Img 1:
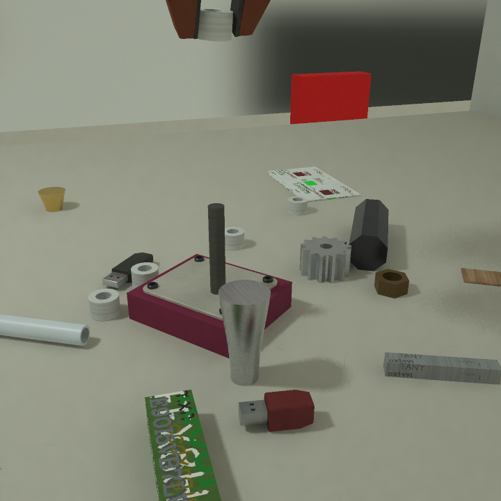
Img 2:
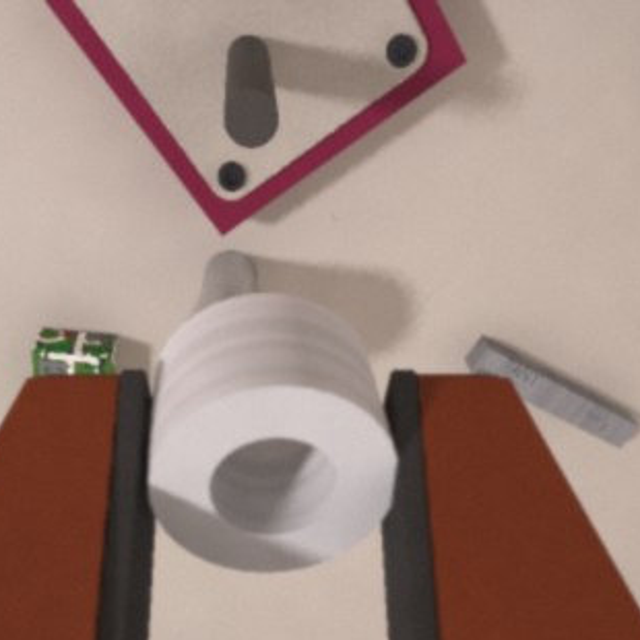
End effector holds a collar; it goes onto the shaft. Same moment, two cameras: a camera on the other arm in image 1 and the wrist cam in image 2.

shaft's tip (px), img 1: [216, 205]
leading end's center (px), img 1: [212, 38]
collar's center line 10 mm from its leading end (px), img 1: [213, 15]
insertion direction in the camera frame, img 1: [0.00, 0.91, 0.41]
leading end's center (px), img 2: [263, 388]
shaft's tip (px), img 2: [251, 119]
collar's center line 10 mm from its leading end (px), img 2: [272, 468]
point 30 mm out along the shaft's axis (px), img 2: [254, 175]
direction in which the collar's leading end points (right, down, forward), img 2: [-0.07, -0.68, 0.73]
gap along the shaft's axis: 84.2 mm
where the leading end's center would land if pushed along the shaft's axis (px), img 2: [251, 128]
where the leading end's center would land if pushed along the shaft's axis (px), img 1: [216, 206]

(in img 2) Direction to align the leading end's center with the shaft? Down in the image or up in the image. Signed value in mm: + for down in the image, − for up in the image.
-1.4

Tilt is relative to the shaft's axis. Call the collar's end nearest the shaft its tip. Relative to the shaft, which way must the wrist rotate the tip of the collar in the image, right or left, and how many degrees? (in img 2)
Right, 2 degrees

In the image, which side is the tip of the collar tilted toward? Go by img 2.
Left

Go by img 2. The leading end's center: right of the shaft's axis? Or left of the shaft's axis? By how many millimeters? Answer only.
left, 0.1 mm

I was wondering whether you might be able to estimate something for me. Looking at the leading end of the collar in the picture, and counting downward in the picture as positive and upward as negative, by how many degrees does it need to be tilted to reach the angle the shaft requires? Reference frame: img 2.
+6°
